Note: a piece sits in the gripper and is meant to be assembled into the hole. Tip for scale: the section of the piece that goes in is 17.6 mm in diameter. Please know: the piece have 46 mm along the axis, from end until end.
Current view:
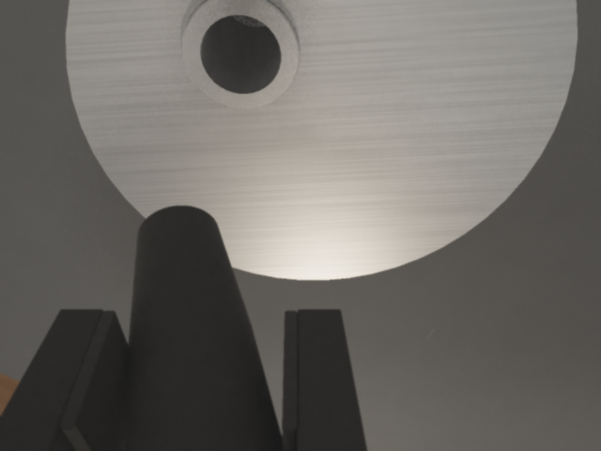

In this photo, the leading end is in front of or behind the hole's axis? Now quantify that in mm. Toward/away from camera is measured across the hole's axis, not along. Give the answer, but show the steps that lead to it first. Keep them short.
Leading end at (179, 236), hole at (240, 56)
Gap along the axis ≈ 41.4 mm
Pushed straight in, it lands at (210, 122)
Its miss has a component of 71.9 px away from the viewer
Scale that way ≈ 3.92 px/mm
Offset = 71.9 / 3.92 = 18.3 mm
Answer: 18.3 mm behind
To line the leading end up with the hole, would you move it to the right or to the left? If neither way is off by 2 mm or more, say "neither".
Right
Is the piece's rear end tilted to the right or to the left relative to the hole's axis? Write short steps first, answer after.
Leading end at (179, 236)
30 mm back along its center line: (197, 383)
If it were straight, that would be at (137, 390)
The difference has a component of 57.0 px to the right
At about 7.65 px/mm, that's 57.0 / 7.65 = 7.5 mm
Its rear end leans asin(7.5 / 30) = 14° that way, so its leading end points to the left
Answer: Right
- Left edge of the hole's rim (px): (201, 43)
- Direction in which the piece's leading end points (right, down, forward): [-0.26, -0.63, 0.73]
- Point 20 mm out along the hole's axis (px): (231, 97)
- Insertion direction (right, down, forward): [0.00, -0.65, 0.76]
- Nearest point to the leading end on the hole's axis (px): (217, 159)
